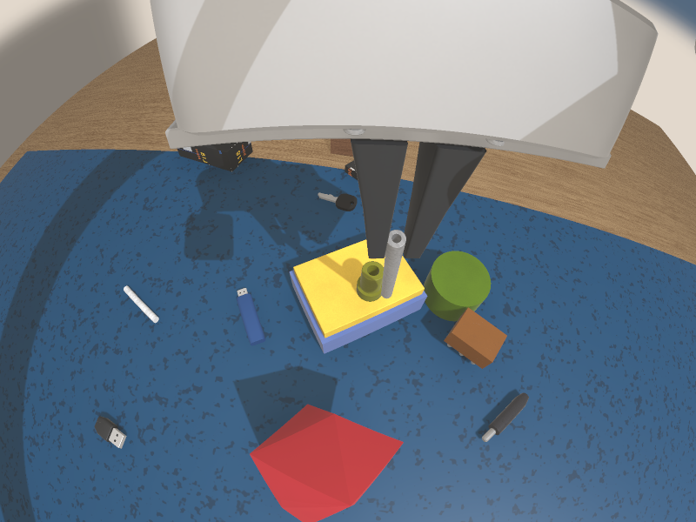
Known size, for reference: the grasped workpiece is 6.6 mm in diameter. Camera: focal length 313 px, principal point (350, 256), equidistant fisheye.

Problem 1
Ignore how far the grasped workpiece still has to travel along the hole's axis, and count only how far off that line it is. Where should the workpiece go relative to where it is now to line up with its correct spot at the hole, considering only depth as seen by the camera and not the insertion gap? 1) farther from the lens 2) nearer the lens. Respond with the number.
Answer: 1
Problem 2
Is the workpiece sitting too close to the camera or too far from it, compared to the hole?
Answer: Too close
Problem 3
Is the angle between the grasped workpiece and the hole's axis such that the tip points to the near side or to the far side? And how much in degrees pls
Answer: Far side, 16°
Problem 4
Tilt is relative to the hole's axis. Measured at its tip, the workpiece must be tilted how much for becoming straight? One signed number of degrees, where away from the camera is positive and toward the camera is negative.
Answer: -16°
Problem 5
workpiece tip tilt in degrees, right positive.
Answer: 2
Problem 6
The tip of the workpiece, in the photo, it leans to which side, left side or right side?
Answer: right
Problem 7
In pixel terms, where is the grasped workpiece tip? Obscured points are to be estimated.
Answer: (386, 293)
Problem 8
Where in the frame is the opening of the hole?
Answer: (373, 270)
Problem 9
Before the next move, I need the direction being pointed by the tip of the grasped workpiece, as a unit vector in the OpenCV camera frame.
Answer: [0.07, 0.33, 0.94]
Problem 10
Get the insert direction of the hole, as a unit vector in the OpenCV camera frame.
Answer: [-0.04, 0.56, 0.83]
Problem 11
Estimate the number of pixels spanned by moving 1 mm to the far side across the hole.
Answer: 1.3
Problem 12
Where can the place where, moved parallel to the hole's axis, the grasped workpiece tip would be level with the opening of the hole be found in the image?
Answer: (386, 295)
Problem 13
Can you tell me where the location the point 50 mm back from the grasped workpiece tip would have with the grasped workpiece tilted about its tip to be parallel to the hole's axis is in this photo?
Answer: (401, 243)
